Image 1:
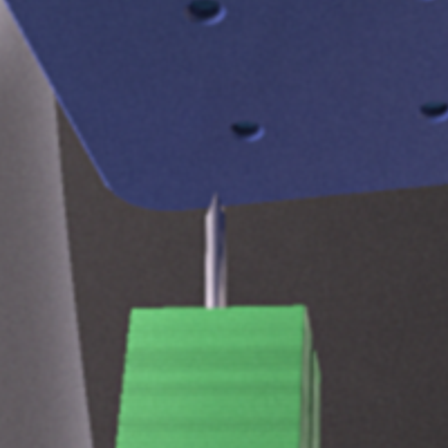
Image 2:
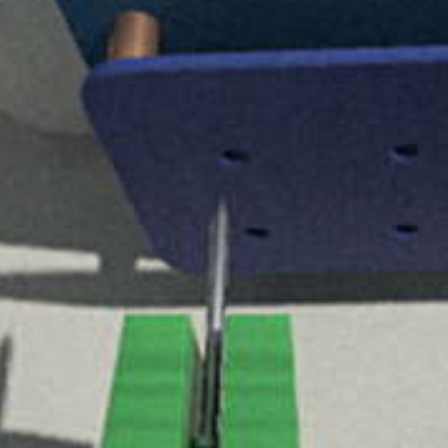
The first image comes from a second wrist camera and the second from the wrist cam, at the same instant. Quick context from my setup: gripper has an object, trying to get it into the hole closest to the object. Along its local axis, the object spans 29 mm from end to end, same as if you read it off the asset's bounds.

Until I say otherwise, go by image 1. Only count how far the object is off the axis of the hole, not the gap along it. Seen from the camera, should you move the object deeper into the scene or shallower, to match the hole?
Shallower

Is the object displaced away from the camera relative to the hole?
Yes

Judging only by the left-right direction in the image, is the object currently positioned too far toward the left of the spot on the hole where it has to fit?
Yes

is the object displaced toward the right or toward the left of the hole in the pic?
toward the left

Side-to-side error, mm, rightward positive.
-3.0 mm
